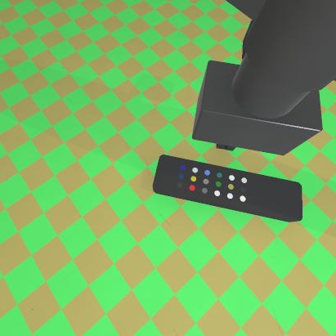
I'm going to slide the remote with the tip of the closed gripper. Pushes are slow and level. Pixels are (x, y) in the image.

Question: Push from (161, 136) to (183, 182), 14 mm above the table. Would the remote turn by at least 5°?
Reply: Yes
